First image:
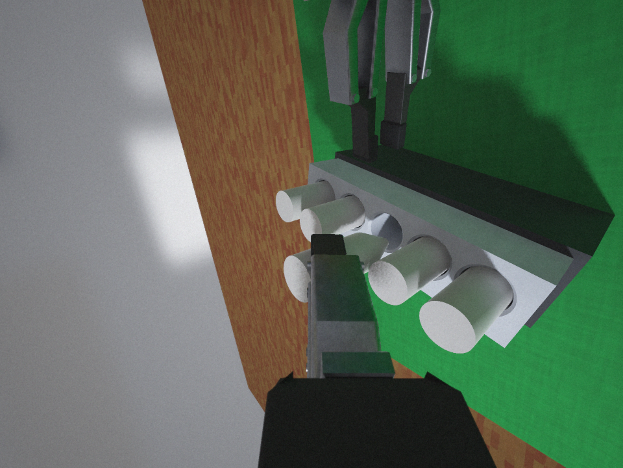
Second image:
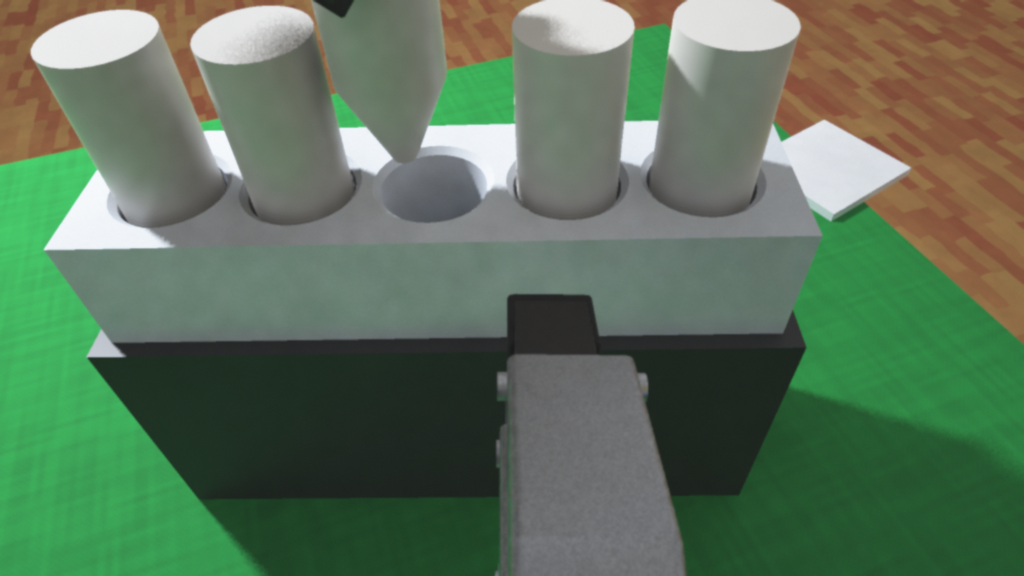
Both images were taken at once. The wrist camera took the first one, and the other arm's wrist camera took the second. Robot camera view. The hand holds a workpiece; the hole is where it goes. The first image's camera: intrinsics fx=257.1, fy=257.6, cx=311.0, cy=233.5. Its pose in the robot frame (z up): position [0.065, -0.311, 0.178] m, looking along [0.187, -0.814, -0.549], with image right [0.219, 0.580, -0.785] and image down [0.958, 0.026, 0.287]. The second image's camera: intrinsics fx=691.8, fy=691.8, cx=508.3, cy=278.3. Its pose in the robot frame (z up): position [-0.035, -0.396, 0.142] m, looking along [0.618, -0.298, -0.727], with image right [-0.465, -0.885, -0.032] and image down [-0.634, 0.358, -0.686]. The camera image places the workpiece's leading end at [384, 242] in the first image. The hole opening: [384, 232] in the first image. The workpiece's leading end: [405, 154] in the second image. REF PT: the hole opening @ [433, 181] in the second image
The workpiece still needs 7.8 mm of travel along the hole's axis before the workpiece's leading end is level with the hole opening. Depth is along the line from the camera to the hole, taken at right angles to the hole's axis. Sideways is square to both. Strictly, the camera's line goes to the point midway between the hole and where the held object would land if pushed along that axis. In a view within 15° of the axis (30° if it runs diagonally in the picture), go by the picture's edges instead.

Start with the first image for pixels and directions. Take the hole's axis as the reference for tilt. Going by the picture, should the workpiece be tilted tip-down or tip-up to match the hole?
tip-up
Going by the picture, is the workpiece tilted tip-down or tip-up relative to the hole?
tip-down
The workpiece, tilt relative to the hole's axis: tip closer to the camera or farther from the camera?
Farther
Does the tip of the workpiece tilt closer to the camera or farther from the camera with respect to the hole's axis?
Farther
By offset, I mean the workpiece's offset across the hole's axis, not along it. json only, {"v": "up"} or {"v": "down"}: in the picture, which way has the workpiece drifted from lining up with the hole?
{"v": "down"}
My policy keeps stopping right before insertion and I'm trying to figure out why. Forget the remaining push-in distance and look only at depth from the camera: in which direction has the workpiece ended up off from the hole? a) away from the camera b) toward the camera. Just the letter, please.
b
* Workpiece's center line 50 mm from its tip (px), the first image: [338, 261]
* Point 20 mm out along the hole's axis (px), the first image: [367, 239]
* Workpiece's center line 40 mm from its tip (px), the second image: [380, 22]
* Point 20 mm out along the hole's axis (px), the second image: [424, 122]
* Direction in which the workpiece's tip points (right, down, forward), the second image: [0.03, 0.65, 0.76]
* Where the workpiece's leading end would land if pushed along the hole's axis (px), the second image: [408, 177]
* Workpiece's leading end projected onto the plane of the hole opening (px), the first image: [390, 239]
